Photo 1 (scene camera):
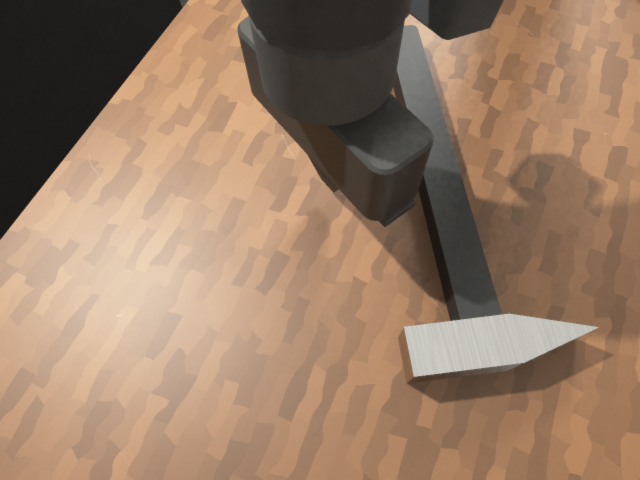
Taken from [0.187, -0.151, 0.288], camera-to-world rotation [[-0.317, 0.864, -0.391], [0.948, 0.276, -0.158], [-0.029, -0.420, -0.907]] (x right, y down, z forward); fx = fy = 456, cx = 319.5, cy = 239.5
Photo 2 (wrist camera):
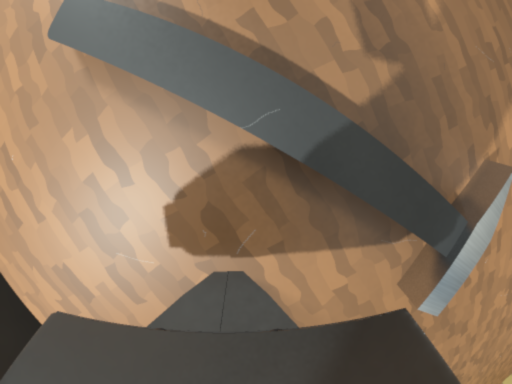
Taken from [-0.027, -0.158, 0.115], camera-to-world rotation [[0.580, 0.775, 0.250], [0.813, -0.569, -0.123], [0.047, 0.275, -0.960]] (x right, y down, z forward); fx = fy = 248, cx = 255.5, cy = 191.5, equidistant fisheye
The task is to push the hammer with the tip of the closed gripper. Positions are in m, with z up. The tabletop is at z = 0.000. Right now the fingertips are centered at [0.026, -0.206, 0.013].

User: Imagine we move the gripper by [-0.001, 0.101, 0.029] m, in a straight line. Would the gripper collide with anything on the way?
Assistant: No
